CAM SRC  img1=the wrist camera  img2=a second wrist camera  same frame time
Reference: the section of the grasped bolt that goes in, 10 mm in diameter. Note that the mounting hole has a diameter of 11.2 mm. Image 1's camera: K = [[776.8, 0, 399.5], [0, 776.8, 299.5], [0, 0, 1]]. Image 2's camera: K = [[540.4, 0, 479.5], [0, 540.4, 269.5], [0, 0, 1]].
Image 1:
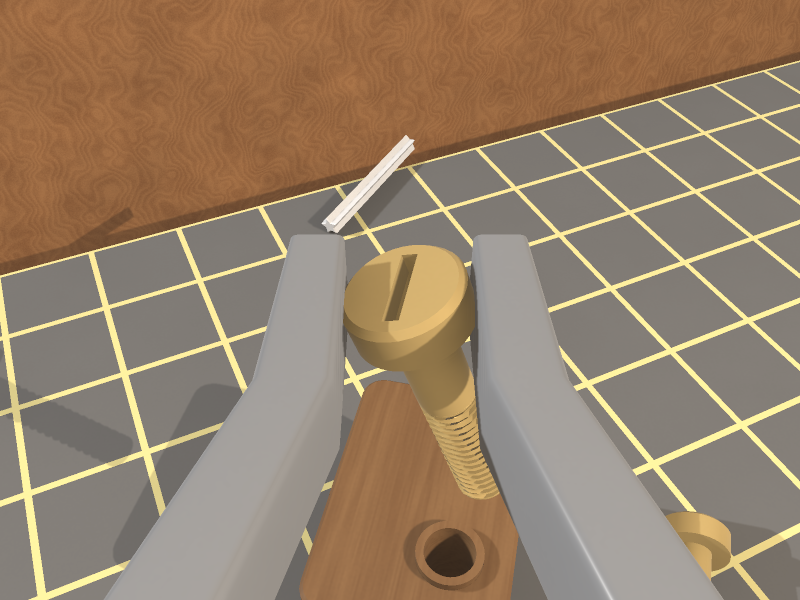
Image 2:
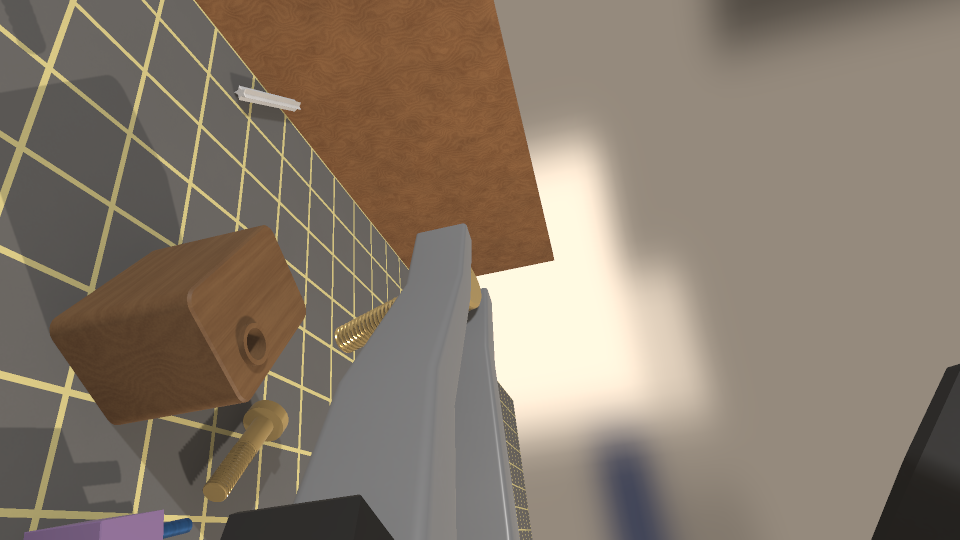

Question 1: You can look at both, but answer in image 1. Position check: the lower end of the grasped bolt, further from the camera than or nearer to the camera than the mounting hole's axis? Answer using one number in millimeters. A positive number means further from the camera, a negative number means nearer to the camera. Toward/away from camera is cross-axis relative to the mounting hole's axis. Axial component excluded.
-0.5

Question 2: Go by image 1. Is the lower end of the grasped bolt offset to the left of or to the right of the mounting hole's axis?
right

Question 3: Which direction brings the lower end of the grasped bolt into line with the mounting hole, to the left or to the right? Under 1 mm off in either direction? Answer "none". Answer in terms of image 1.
left

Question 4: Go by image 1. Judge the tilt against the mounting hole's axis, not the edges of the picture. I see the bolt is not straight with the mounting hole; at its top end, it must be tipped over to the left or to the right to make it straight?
It must be tipped to the right.

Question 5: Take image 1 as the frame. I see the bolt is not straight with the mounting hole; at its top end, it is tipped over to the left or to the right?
It is tipped to the left.
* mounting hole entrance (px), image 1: x=449, y=552
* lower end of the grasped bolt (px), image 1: x=484, y=477
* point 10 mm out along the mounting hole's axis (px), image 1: x=452, y=527
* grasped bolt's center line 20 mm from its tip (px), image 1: x=455, y=412
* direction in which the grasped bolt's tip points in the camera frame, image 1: [0.31, 0.69, 0.66]
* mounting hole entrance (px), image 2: x=256, y=343
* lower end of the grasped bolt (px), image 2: x=343, y=340
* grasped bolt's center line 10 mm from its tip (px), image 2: x=366, y=328
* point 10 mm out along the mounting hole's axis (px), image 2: x=283, y=338
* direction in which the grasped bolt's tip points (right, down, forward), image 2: [-0.84, 0.43, 0.32]
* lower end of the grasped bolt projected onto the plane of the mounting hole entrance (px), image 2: x=262, y=355
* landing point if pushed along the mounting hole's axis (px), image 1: x=473, y=557

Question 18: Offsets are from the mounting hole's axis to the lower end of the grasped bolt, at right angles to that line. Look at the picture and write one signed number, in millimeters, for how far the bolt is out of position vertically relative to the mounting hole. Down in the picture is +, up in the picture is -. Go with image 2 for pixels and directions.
+4.5 mm

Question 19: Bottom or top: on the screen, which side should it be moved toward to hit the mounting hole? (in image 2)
top
